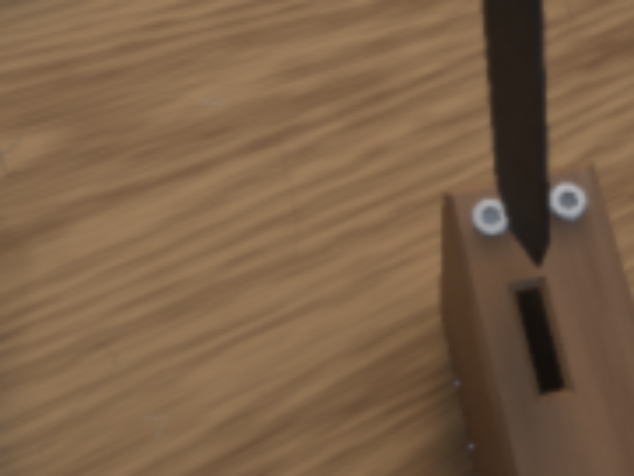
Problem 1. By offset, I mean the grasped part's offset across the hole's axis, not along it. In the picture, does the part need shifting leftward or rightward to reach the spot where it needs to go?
It needs shifting rightward.
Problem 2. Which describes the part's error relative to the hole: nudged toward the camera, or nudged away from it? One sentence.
It's nudged away from the camera.
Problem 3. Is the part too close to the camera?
No.
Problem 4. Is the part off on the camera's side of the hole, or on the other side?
the other side
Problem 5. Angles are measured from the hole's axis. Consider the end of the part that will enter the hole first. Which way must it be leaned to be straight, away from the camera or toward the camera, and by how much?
Away from the camera, 13.7°
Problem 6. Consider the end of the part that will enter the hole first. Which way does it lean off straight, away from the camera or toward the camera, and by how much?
Toward the camera, 13.7°
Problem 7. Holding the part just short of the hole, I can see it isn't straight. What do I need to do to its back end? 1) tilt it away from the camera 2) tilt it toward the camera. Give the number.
2
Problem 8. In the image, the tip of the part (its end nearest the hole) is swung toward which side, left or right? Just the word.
right
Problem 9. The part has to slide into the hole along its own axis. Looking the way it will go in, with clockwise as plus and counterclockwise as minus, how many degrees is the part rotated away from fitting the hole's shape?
-17.5°
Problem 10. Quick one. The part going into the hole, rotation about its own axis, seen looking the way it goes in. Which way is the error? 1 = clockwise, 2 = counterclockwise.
2
